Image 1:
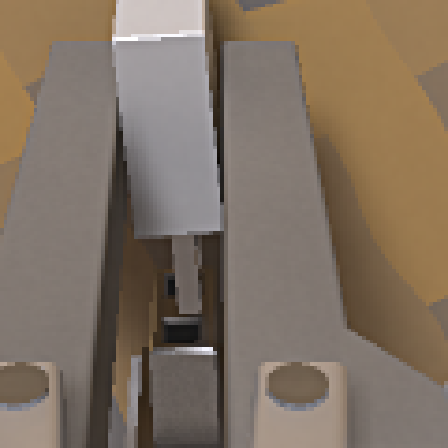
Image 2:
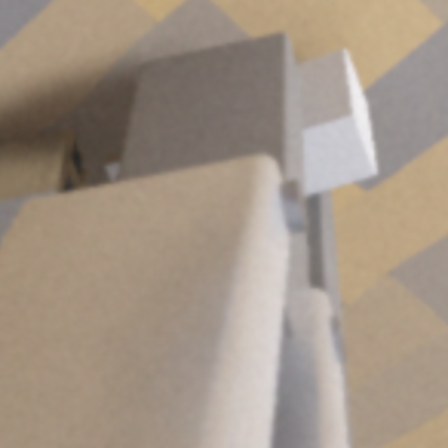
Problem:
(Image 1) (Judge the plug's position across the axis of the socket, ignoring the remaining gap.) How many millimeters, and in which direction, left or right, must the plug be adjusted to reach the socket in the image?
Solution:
1.0 mm, left

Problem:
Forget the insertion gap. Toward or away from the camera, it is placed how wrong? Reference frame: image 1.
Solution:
Too much toward the camera

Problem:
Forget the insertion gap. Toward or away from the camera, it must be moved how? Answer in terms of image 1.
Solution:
Away from the camera

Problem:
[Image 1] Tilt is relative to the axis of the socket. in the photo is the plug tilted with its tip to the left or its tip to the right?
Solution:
right

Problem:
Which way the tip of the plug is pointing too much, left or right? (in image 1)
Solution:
It points too much to the right.

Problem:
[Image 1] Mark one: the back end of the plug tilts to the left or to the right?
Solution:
left
